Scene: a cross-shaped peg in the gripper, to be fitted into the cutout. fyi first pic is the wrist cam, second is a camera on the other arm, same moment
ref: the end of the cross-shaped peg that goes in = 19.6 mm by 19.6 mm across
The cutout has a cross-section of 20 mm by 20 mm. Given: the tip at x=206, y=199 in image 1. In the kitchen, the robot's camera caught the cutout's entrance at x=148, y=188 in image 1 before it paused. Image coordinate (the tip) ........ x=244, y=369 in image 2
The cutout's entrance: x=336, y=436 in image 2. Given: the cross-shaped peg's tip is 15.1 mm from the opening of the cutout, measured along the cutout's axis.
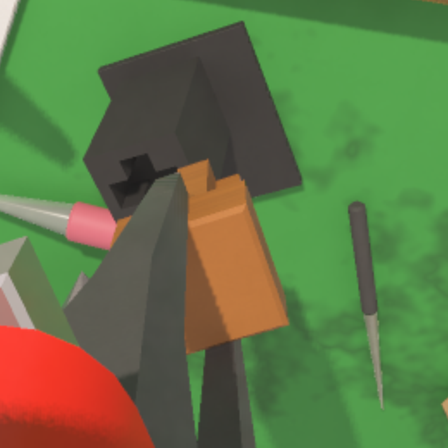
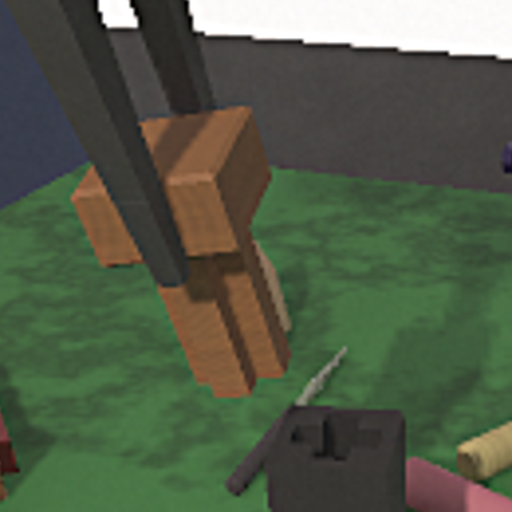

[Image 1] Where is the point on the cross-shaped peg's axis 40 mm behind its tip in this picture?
x=202, y=271
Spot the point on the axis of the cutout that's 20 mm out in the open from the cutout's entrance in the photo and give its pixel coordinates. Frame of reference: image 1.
x=133, y=230
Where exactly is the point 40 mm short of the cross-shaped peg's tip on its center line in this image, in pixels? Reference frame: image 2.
x=177, y=188
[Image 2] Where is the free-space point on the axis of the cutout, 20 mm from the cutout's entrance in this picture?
x=330, y=351
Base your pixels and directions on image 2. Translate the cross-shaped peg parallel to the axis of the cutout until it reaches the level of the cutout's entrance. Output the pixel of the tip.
x=252, y=432
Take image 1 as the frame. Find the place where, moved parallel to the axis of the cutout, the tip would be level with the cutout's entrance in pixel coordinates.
x=213, y=168
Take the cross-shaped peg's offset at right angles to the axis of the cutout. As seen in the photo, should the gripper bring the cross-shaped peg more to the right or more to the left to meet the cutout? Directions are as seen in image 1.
It should bring it more to the left.
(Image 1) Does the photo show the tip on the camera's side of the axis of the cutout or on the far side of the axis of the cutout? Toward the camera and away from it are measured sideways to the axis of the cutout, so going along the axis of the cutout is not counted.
Camera's side
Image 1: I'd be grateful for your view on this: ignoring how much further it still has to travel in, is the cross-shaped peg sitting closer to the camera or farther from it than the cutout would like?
closer
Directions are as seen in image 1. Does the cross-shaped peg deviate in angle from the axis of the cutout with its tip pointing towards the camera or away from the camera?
Away
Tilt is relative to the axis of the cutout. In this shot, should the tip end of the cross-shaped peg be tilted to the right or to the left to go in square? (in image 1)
It should be tilted to the right.
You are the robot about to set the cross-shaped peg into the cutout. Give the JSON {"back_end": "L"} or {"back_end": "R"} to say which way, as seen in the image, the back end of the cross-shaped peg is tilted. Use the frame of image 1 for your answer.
{"back_end": "R"}
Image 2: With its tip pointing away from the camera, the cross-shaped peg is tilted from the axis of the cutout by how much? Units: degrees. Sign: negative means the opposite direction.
6
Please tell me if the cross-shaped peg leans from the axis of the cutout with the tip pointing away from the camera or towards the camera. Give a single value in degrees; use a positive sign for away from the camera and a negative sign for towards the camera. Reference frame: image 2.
6
